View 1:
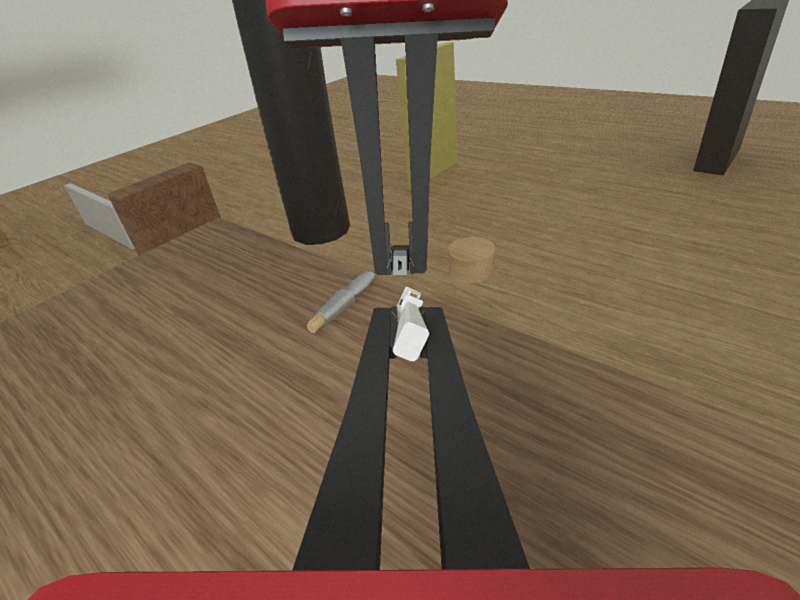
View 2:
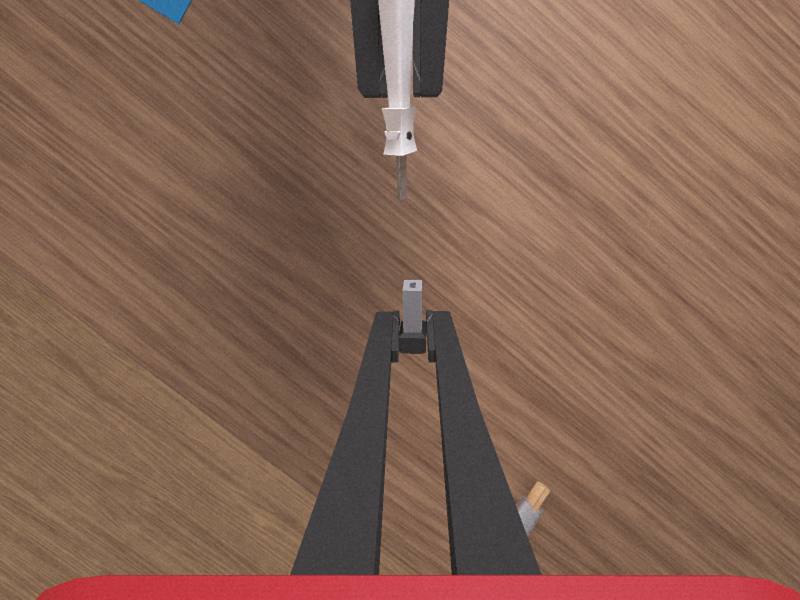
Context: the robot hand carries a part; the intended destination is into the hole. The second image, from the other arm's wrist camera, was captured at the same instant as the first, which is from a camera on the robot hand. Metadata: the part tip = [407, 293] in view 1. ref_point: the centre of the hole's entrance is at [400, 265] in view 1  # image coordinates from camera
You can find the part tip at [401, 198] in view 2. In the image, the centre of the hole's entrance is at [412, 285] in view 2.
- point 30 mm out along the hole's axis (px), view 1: [399, 279]
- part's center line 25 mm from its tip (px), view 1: [408, 308]
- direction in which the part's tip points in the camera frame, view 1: [-0.01, -0.26, 0.97]
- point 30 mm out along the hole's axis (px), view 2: [411, 196]
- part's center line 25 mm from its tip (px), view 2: [399, 116]
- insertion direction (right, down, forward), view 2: [0.01, 0.91, 0.43]
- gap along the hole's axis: 27.6 mm
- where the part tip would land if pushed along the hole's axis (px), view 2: [403, 277]
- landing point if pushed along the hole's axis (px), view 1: [407, 278]
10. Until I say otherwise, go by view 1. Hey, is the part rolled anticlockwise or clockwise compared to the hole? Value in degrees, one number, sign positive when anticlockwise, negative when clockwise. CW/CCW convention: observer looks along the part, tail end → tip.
-24
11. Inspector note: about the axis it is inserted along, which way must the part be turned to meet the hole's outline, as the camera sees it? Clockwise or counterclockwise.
counterclockwise
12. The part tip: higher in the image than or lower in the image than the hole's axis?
lower
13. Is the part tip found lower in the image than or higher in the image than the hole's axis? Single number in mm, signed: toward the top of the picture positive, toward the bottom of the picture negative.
-6.5
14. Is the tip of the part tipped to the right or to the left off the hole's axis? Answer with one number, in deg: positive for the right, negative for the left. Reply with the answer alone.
0
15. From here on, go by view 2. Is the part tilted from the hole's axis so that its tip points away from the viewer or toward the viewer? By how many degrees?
1° away
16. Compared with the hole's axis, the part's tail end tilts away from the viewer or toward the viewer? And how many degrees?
1° toward
